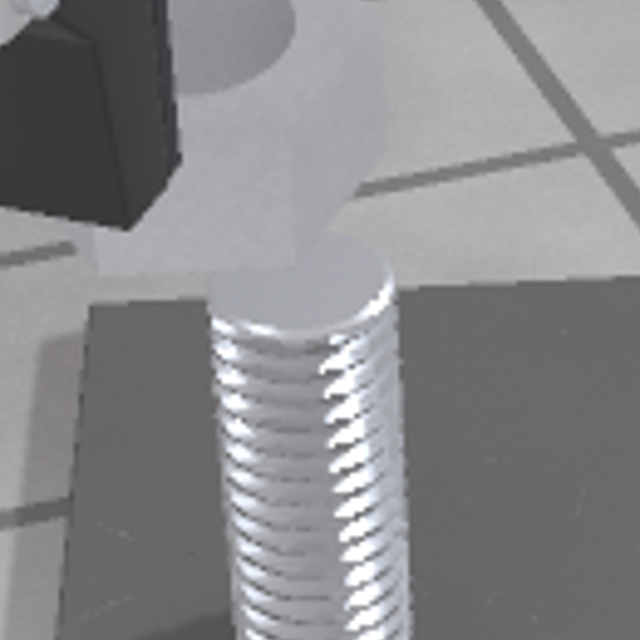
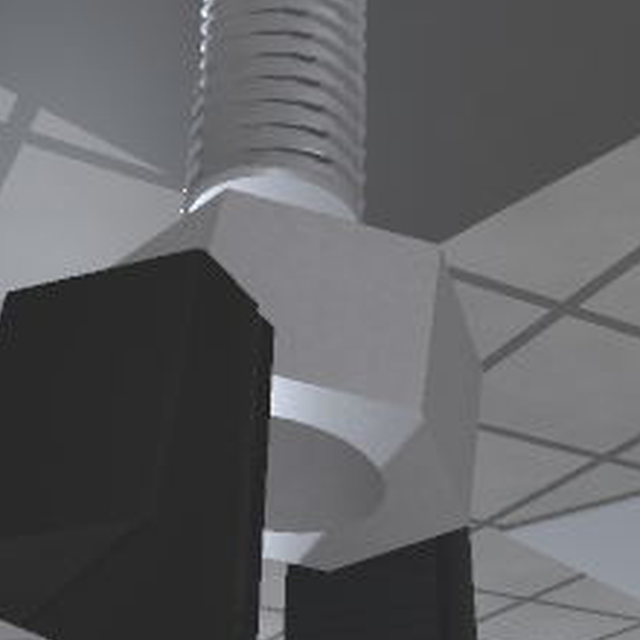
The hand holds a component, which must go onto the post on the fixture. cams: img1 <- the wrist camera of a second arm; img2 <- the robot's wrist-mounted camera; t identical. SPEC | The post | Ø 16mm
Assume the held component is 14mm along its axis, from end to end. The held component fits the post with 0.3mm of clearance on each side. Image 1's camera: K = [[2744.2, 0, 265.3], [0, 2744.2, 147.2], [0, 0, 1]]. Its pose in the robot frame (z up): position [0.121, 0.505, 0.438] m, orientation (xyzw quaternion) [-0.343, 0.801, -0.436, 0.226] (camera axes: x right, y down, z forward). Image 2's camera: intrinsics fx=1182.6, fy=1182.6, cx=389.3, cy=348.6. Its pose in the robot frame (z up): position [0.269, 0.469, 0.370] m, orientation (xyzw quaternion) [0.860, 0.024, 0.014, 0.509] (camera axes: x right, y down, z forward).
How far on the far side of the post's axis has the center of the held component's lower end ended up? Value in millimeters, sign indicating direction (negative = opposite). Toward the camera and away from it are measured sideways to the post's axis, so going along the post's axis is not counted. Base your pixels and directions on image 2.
-7.3

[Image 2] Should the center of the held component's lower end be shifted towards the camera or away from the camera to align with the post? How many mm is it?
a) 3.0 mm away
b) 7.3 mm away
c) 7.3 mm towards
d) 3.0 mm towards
b

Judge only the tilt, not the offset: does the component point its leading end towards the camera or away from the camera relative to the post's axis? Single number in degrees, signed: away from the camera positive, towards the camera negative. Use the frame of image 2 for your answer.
6

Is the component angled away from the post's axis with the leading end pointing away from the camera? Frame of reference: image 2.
yes

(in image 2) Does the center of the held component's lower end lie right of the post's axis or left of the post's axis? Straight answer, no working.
right

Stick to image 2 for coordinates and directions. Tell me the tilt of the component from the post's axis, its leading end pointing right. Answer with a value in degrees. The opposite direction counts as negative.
7

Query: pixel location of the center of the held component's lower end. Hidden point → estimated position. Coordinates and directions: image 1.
(199, 163)

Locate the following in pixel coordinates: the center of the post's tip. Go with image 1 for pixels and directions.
(299, 278)

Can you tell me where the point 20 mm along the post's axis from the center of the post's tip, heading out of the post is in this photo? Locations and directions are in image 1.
(285, 66)

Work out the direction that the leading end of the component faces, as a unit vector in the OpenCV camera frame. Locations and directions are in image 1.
[0.06, 0.76, 0.65]

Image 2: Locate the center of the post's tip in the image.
(273, 227)

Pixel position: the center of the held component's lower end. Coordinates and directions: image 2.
(297, 319)

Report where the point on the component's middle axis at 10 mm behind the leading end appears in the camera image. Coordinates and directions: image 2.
(274, 432)

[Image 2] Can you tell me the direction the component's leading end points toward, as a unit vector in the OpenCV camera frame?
[0.11, -0.81, 0.57]

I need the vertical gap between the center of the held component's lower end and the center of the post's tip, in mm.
13.3 mm

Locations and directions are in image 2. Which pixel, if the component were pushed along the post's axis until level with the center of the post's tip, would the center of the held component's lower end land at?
(303, 177)

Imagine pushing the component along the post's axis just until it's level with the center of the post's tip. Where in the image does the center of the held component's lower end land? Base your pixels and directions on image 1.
(212, 302)

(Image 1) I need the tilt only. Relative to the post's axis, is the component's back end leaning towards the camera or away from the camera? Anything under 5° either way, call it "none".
towards
